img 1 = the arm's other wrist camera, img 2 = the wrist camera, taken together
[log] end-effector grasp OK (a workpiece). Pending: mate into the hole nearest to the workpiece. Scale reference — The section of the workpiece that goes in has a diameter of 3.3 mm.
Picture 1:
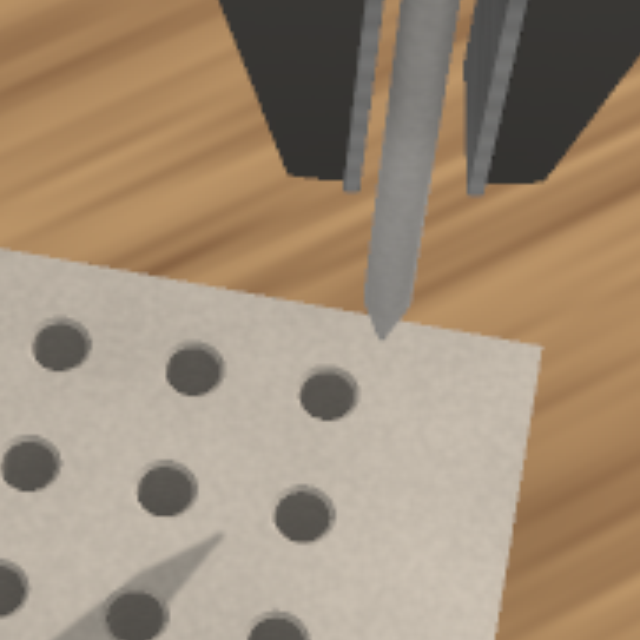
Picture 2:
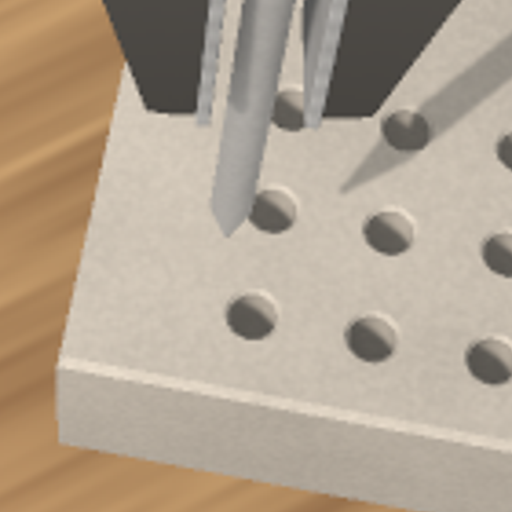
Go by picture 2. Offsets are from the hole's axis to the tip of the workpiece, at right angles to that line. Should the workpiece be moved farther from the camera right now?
No
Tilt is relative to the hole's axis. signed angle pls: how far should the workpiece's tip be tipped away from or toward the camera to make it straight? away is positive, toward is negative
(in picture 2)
-1.9°
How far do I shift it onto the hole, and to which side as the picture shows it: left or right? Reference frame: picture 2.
3.5 mm to the right
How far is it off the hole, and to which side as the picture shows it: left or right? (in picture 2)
3.5 mm to the left
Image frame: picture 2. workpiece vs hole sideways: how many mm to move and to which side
3.5 mm, right
